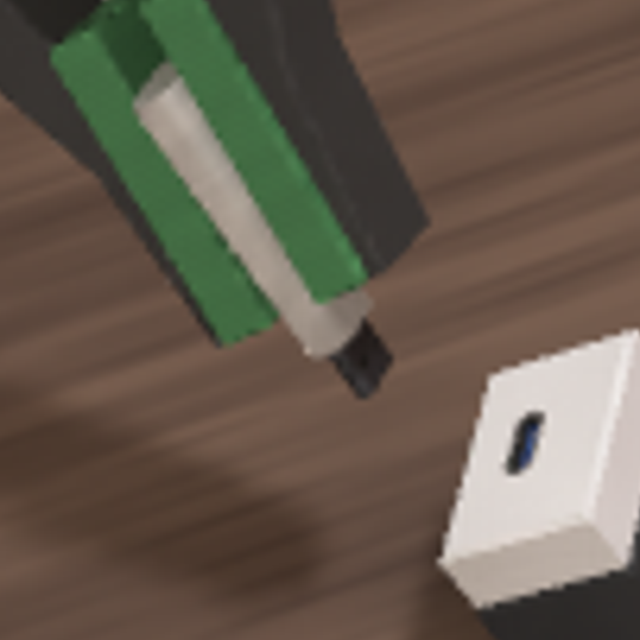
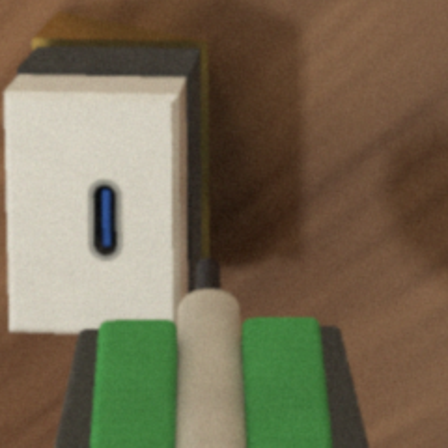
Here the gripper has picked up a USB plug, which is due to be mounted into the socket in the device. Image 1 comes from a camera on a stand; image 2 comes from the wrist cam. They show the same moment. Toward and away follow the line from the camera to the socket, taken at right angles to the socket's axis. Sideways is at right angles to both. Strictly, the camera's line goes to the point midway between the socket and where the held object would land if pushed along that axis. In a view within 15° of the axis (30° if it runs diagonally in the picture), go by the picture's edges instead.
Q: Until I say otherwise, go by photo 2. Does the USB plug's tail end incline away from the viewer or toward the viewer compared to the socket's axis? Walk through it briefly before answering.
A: Leading end at (208, 290)
20 mm back along its center line: (210, 414)
If it were straight, that would be at (190, 371)
The difference has a component of 36.1 px away from the viewer
At about 10.13 px/mm, that's 36.1 / 10.13 = 3.6 mm
Its tail end leans asin(3.6 / 20) = 10° that way, so its leading end points toward the viewer
Final answer: Away
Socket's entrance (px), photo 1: (524, 443)
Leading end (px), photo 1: (377, 379)
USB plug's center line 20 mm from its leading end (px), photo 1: (276, 238)
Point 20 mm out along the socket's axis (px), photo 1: (430, 323)
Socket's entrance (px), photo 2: (105, 220)
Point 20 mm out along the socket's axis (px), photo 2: (74, 285)
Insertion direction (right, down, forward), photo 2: [0.10, -0.13, 0.99]
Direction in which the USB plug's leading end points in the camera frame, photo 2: [0.00, -0.34, 0.94]
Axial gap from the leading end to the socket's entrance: 12.5 mm
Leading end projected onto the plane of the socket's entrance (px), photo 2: (218, 249)
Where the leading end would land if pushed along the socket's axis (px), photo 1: (436, 451)
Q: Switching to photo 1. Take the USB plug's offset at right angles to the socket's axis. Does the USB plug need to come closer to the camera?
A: Yes.
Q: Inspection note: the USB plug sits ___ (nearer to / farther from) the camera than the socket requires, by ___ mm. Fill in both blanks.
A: Farther from, 10.4 mm
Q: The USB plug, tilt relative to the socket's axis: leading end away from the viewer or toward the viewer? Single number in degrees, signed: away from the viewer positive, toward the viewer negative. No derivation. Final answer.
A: -13
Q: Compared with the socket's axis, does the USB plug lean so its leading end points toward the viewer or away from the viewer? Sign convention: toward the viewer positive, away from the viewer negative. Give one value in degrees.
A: +13
